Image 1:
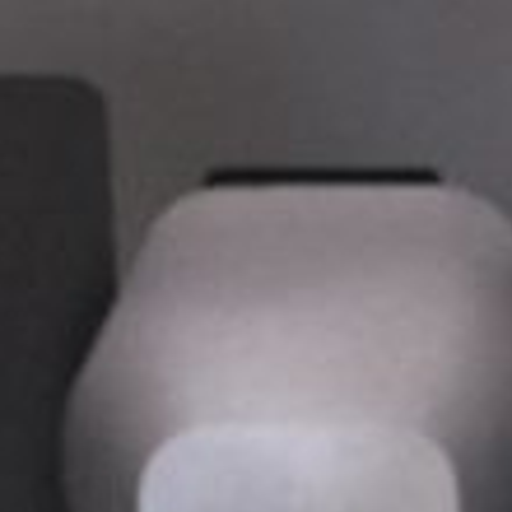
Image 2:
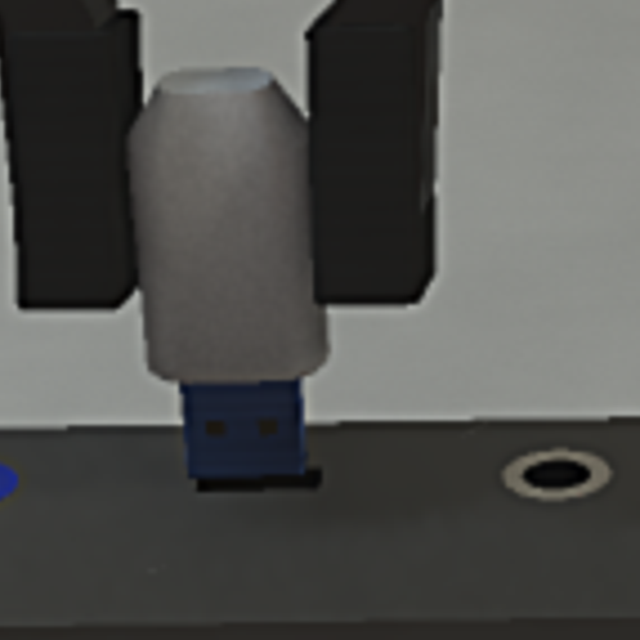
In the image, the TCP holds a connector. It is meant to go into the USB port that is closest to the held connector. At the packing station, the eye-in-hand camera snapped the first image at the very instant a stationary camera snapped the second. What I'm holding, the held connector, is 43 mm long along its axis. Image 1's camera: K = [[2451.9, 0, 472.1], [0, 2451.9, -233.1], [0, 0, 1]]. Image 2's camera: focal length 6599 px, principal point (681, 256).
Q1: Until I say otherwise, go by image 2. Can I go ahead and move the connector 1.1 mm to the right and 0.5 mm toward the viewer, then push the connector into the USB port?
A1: Yes. It's already straight, so go ahead.
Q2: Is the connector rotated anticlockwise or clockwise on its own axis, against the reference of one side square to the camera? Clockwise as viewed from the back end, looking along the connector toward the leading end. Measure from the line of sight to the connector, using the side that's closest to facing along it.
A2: Clockwise
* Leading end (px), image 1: (342, 228)
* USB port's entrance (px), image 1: (322, 216)
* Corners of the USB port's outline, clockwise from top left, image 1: (203, 168), (441, 168), (441, 265), (203, 265)
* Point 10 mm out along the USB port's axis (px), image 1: (310, 263)
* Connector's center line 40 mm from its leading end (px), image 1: (303, 479)
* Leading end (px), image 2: (248, 468)
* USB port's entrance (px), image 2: (259, 479)
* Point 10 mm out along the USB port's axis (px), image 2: (253, 391)
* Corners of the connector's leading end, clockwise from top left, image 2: (191, 460), (308, 456), (304, 476), (187, 480)
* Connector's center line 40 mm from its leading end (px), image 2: (217, 109)
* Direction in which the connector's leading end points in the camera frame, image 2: [0.05, 0.91, 0.42]
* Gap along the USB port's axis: 1.1 mm
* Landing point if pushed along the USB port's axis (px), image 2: (248, 478)
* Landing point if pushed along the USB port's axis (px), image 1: (343, 223)
